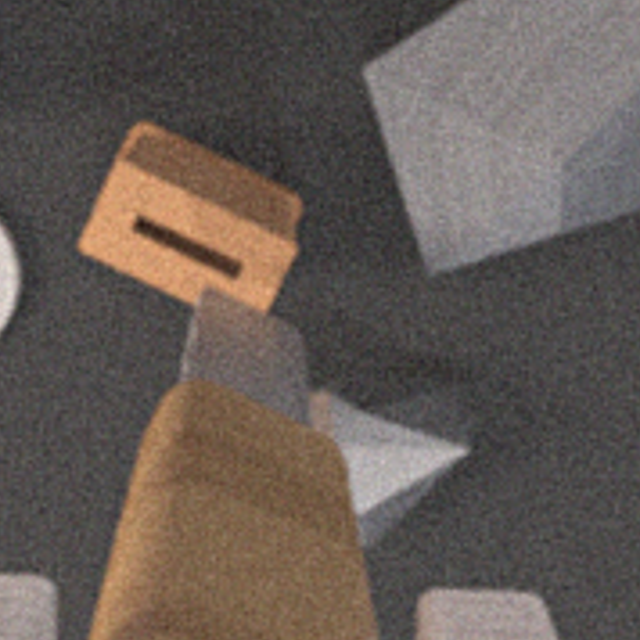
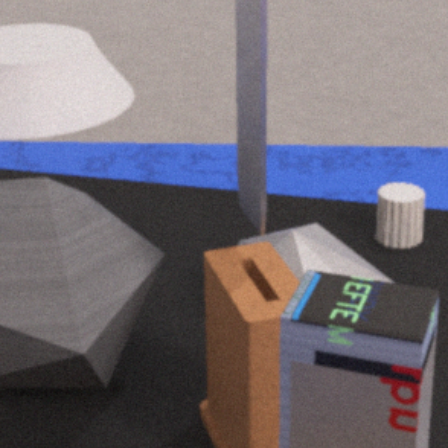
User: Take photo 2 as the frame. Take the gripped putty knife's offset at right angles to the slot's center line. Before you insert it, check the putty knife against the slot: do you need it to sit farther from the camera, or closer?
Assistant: Closer

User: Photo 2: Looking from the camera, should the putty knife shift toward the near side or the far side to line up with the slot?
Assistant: Near side

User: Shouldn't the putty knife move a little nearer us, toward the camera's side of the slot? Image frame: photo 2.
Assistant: Yes

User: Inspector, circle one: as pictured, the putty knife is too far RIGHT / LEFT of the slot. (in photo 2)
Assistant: Left
